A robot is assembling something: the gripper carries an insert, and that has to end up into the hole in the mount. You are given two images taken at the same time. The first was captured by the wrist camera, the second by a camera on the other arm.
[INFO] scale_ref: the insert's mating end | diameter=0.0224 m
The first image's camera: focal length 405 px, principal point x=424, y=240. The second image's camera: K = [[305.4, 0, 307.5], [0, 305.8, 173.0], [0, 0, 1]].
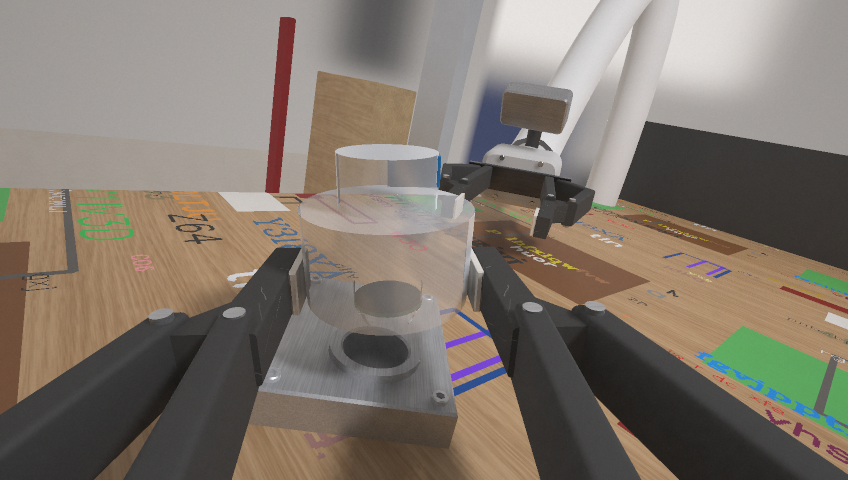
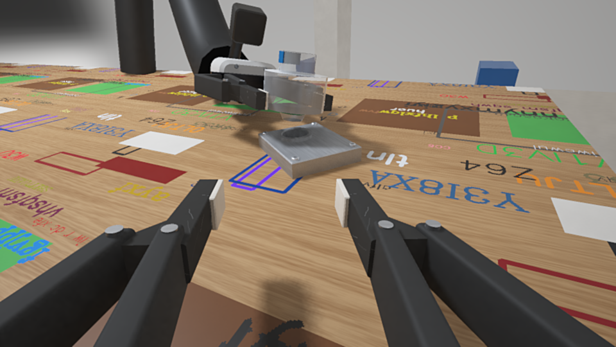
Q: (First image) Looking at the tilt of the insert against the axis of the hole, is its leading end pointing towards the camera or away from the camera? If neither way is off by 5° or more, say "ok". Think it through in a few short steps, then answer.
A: If it were straight, the insert would be seen about 60° from end-on
It's seen about 58° from end-on
Its top leans 60 - 58 = 2° towards the camera, so its leading end points away from the camera
So: ok
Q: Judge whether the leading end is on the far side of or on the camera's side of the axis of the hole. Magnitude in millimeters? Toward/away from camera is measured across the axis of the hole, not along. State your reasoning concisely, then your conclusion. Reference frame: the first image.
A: The first image: leading end at x=388, y=316, hole at x=376, y=345
The second image: leading end at x=292, y=119, hole at x=295, y=132
Let g be the gap along the axis, d the offset away from the first image's camera, and s the offset to the right in the first image
s ≈ 1.9 mm
In the first image it looks 10.2 mm out along the axis: 0.83 g + 0.56 d = 10.2
In the second image it looks 11.5 mm out along the axis: 0.94 g - 0.31 d - 0.11 s = 11.5
Solving: g = 12.4 mm, d = -0.2 mm
So: Camera's side, 0.2 mm
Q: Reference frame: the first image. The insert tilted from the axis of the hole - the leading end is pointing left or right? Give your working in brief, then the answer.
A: Leading end at x=388, y=316
50 mm back along its center line: x=387, y=168
If it were straight, that would be at x=418, y=171
The difference has a component of 30.0 px left
At about 3.38 px/mm, that's 30.0 / 3.38 = 8.9 mm
Its top leans asin(8.9 / 50) = 10° that way, so its leading end points right
So: Right
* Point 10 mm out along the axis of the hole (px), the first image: x=381, y=320
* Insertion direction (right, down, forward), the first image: [-0.21, 0.93, 0.32]
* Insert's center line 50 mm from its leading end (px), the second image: x=298, y=59
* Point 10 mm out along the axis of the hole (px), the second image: x=294, y=122
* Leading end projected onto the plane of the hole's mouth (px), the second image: x=293, y=133
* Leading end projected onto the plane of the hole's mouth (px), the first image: x=381, y=347
